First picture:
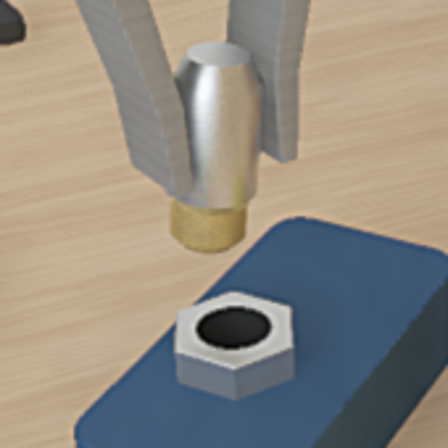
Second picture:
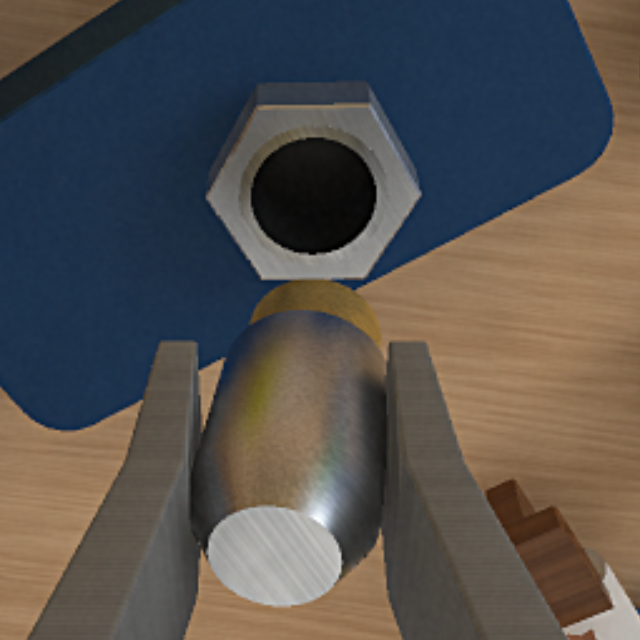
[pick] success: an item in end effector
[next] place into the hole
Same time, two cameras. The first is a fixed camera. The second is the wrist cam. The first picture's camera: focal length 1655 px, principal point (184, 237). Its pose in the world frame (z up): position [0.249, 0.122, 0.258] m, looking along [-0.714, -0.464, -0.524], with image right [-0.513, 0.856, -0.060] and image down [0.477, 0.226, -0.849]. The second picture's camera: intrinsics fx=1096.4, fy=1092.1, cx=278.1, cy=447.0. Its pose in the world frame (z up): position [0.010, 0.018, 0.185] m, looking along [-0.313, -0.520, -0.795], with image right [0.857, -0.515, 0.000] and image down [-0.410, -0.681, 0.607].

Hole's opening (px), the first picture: (233, 327)
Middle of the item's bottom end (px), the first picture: (207, 241)
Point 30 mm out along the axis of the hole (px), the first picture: (227, 217)
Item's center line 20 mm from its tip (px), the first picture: (211, 163)
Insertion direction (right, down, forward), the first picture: [0.06, 0.85, 0.52]
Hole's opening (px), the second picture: (313, 197)
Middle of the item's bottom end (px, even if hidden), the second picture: (316, 326)
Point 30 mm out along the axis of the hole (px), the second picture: (319, 302)
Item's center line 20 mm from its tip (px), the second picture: (301, 411)
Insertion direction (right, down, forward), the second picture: [0.00, -0.61, 0.79]
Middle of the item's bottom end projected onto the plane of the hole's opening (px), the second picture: (313, 263)
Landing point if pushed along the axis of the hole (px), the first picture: (211, 306)
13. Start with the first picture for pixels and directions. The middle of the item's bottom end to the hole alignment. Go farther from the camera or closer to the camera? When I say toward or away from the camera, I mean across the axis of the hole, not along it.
Closer
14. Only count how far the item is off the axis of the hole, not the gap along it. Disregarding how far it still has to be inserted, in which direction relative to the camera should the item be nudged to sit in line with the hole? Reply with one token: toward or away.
toward
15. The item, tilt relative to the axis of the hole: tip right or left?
Left
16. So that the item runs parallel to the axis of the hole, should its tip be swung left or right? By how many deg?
6° right
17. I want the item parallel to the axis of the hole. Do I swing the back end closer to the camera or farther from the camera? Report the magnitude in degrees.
3° closer
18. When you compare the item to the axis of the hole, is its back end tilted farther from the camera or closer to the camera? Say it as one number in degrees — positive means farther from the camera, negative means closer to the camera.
3
